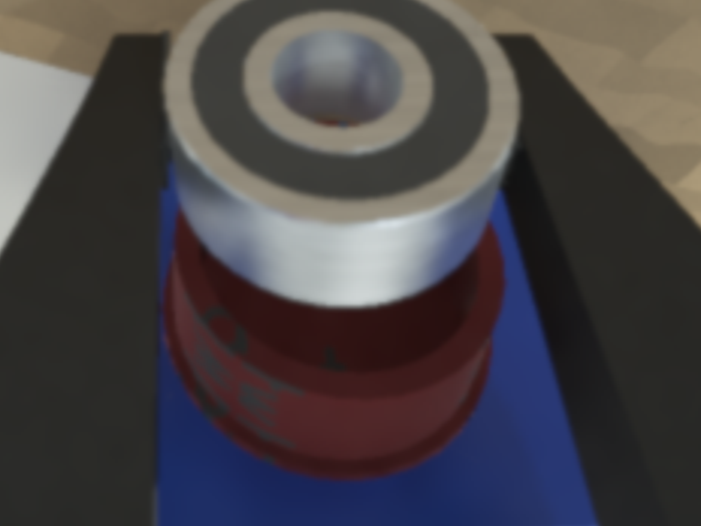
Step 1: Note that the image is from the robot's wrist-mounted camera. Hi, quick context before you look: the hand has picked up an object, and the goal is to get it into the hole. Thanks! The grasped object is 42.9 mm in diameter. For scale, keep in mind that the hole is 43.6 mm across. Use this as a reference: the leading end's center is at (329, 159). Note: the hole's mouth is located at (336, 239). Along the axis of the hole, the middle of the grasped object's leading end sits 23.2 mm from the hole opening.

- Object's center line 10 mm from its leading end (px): (333, 112)
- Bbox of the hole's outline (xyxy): [198, 136, 478, 371]
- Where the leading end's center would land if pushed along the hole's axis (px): (312, 259)
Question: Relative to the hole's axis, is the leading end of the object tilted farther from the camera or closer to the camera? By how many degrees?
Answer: 5° farther
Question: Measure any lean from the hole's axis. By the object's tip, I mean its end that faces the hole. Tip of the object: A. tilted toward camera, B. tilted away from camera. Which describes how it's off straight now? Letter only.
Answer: B
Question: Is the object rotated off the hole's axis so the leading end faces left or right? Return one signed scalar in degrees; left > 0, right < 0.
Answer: -2
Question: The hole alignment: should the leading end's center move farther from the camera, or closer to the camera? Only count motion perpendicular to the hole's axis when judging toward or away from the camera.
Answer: Farther
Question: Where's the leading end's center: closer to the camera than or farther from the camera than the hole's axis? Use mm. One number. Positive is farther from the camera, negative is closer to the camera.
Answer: -4.5
